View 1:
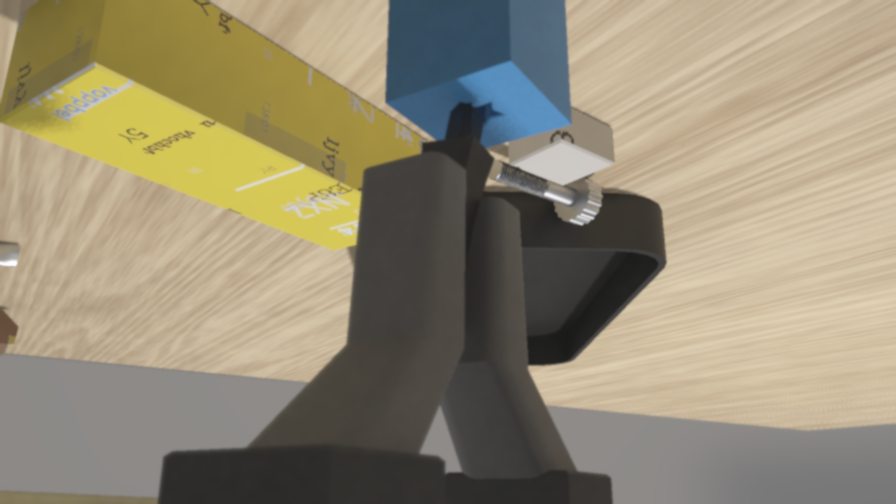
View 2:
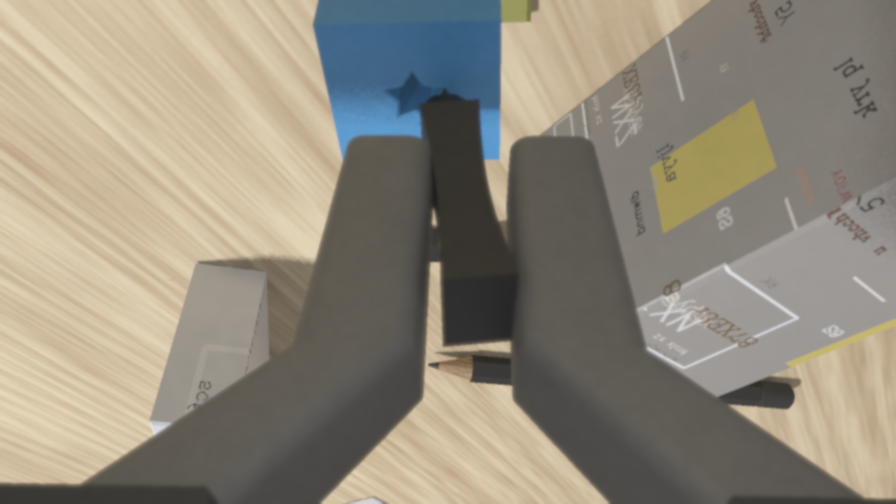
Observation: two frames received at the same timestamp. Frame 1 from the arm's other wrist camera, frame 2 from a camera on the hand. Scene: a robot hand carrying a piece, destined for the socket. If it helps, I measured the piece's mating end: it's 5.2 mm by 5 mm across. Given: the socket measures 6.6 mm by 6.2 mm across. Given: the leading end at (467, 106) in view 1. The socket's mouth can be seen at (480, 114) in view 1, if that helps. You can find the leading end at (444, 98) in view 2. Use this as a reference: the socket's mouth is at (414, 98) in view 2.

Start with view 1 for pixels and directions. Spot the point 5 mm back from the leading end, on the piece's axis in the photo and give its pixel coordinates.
(461, 137)
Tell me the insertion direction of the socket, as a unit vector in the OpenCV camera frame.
[0.01, -0.95, 0.32]
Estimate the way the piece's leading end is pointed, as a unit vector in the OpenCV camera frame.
[0.18, -0.92, 0.34]
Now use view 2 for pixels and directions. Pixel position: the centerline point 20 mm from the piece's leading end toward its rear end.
(463, 213)
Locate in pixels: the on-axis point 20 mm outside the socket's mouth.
(403, 233)
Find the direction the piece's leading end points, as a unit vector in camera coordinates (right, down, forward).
[-0.09, -0.69, 0.72]
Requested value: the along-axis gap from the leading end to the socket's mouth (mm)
0.4
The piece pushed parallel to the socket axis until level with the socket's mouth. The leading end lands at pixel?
(444, 96)
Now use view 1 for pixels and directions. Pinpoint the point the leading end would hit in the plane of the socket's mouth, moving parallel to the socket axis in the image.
(467, 104)
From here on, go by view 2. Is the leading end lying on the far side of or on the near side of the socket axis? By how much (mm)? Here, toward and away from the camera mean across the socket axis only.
0.6 mm to the near side
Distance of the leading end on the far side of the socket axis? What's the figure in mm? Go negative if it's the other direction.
-0.6
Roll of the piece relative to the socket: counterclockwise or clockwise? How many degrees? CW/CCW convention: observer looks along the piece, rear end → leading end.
2 degrees clockwise
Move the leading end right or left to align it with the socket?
left
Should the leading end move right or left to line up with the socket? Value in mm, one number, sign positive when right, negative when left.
-3.4
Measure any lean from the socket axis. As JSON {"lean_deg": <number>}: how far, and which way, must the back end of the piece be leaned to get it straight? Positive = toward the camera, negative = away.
{"lean_deg": -9}
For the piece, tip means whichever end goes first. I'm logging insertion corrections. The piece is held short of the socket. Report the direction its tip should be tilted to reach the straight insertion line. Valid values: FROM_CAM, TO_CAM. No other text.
TO_CAM
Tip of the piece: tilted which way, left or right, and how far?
6° to the left
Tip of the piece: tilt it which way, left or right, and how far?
6° to the right
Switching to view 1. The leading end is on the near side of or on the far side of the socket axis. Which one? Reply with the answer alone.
near side
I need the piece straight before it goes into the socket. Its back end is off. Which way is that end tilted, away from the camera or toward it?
Toward the camera.
